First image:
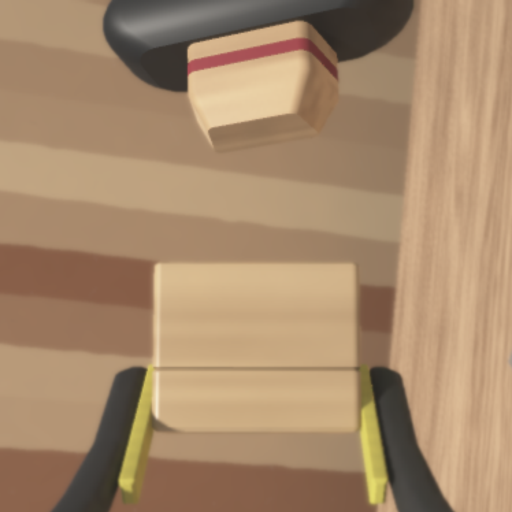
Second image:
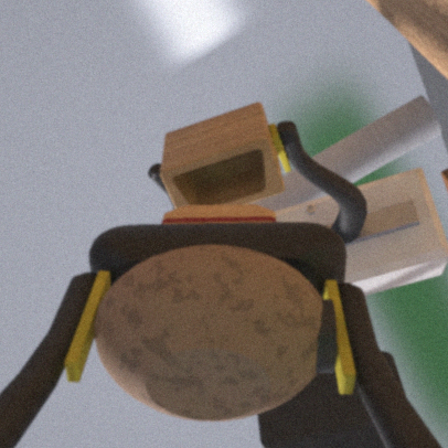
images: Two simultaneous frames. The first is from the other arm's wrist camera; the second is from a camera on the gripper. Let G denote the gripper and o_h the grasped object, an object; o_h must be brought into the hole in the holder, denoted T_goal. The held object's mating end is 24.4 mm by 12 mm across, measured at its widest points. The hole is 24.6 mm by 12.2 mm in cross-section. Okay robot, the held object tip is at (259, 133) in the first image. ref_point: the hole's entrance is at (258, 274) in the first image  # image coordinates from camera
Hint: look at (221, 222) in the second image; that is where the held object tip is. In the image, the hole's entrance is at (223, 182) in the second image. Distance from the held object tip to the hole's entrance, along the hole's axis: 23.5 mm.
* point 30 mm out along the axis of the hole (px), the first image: (259, 86)
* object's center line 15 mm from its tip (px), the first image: (256, 47)
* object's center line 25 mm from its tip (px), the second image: (216, 282)
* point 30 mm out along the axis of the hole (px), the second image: (226, 247)
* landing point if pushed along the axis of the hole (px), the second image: (219, 173)
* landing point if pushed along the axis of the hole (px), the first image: (258, 278)
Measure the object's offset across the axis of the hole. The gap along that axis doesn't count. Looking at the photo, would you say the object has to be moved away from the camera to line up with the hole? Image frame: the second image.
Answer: Yes
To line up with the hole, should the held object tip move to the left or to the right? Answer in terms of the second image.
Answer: right
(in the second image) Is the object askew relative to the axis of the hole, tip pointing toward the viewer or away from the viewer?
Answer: away
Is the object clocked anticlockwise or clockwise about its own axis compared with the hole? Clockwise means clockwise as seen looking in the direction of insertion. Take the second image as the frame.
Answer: clockwise
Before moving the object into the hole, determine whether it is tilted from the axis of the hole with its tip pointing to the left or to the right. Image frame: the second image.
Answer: right
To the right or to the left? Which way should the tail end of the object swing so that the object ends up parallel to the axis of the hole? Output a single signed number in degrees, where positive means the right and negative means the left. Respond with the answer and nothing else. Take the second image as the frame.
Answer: +3
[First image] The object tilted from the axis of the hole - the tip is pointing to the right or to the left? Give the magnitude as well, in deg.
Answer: 2 degrees right
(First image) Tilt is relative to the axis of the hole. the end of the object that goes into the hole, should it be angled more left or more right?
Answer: left
